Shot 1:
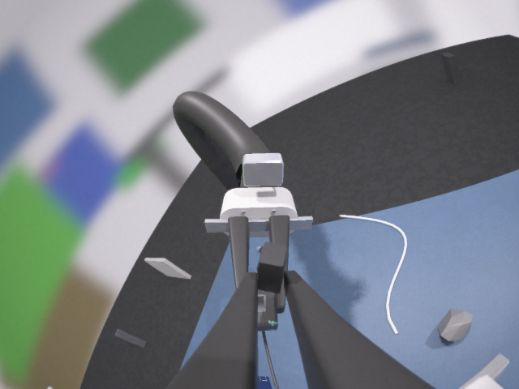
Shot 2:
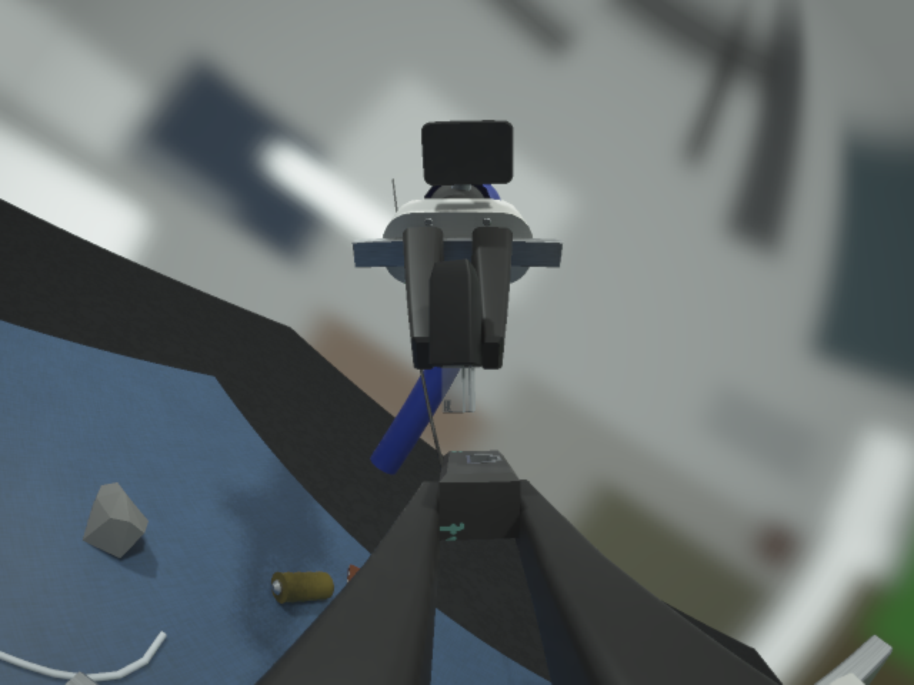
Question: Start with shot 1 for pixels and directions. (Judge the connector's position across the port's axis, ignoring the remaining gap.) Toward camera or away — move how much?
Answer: 4.7 mm toward the camera.

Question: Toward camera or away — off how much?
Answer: 4.7 mm away from the camera.

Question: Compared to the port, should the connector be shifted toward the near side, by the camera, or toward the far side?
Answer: Toward the near side, 4.7 mm.

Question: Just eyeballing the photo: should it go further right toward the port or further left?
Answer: It should go further left.

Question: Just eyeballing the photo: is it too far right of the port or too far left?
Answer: It's too far right.

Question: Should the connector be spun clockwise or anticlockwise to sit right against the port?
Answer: anticlockwise

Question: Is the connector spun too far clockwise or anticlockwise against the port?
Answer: clockwise

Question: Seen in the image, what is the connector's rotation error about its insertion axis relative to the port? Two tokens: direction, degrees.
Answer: clockwise 15.2
